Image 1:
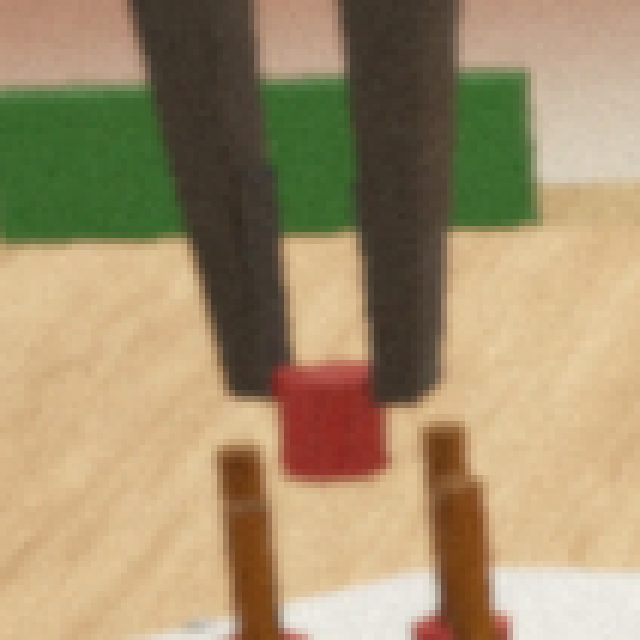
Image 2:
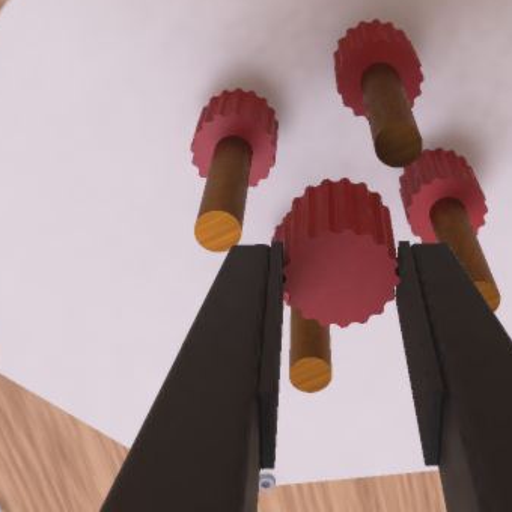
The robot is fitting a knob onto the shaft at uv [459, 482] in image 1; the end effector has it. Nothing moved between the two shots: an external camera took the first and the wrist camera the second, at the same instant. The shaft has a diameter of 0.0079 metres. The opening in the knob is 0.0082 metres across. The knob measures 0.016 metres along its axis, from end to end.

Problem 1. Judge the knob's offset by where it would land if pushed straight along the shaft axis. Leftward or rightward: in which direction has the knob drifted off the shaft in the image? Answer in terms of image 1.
Leftward
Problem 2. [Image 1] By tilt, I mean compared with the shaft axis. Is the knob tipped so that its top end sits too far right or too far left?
right
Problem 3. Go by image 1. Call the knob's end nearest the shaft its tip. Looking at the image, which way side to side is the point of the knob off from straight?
Left
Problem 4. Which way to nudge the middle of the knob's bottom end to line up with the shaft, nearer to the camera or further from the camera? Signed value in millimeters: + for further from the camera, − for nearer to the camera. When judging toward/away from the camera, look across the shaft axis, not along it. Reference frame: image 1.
-6.5
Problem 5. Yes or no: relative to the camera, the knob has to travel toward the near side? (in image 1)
Yes
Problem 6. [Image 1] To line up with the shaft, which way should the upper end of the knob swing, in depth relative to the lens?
Toward the lens
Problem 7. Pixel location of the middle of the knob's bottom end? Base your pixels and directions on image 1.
(335, 470)
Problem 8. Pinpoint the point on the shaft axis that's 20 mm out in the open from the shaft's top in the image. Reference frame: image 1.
(448, 359)
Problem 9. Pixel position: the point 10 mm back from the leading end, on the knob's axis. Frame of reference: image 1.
(332, 408)
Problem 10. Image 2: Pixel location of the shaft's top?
(217, 231)
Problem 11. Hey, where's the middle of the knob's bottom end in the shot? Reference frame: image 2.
(338, 224)
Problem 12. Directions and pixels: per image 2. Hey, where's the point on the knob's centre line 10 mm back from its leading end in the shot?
(339, 258)
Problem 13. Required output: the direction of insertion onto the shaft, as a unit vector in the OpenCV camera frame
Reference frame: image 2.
[-0.06, -0.39, 0.92]
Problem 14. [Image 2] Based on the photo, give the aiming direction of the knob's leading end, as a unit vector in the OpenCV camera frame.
[-0.04, -0.43, 0.90]
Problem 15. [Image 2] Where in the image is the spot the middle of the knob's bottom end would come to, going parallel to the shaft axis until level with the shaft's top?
(337, 219)
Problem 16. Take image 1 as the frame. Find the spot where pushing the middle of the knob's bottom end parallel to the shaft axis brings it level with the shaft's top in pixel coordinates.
(337, 482)
